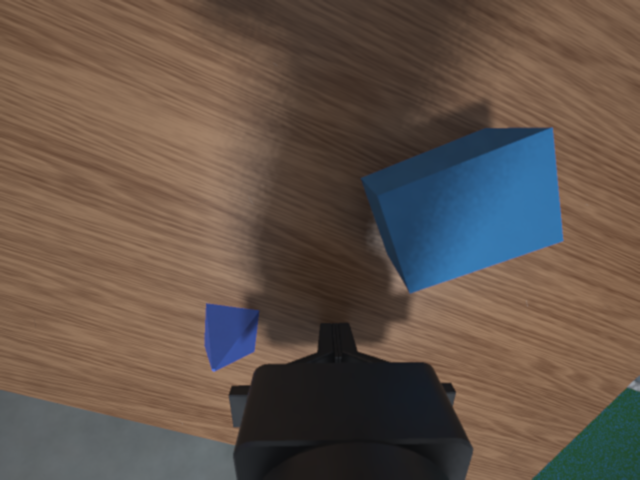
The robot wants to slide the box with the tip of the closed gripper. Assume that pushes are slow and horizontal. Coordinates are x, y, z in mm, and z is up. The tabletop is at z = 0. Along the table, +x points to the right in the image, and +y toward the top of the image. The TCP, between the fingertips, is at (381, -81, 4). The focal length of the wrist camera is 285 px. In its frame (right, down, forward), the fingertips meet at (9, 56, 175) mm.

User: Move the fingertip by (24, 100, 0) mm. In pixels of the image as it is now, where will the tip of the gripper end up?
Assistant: (387, 163)

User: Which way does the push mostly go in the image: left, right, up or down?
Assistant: up

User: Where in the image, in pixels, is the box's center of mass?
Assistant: (450, 205)

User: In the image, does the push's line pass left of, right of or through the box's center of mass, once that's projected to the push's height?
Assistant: Left of it

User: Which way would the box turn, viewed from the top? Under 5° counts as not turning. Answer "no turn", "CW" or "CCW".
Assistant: CW
